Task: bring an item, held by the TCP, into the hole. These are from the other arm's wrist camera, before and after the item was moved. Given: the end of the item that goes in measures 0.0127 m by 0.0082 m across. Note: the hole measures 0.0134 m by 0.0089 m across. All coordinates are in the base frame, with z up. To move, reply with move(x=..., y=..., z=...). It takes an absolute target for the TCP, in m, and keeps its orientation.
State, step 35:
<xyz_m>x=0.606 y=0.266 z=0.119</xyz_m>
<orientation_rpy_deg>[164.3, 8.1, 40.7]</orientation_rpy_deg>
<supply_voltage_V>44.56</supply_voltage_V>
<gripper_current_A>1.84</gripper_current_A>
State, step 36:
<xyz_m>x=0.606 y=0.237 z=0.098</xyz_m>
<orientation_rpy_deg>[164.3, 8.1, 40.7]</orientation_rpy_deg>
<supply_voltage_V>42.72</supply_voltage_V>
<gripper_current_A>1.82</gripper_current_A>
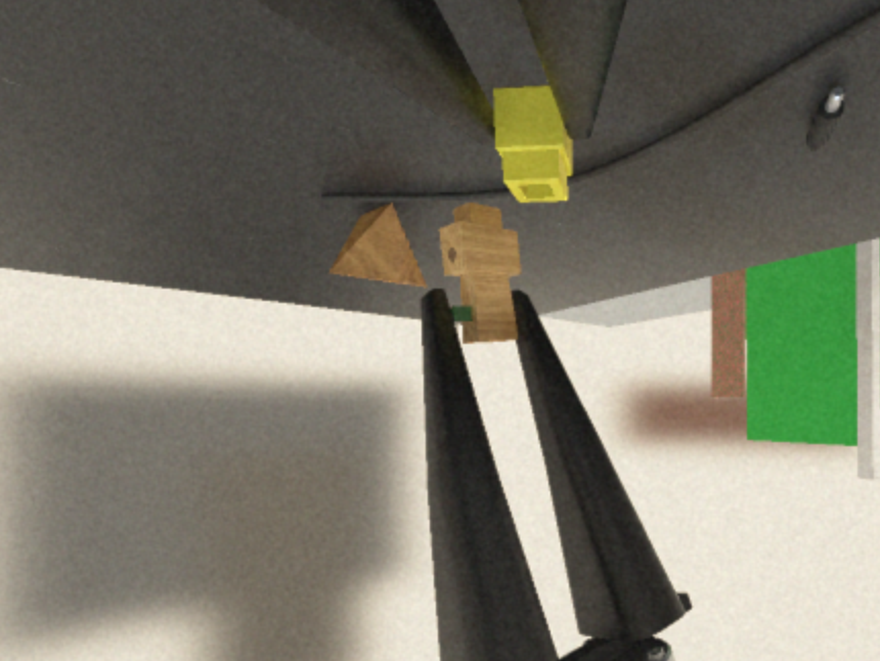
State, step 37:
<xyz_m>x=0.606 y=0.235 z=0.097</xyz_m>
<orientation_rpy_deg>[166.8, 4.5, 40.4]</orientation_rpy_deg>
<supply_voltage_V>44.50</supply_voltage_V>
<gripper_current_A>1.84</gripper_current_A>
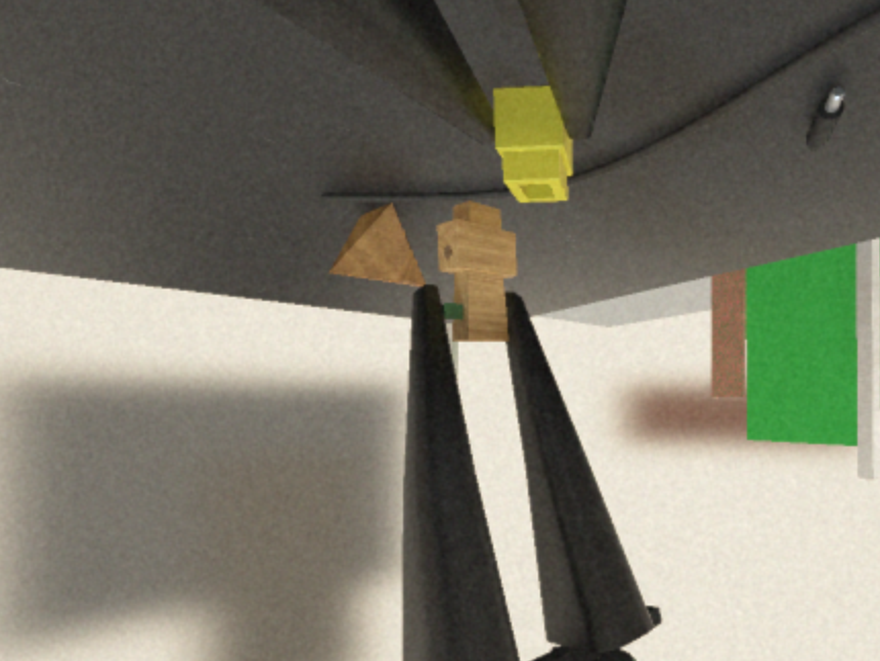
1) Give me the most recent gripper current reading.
1.84 A
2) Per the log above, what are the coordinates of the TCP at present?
x=0.606 y=0.235 z=0.097
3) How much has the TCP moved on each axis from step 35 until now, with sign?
x=0.000 y=-0.031 z=-0.022
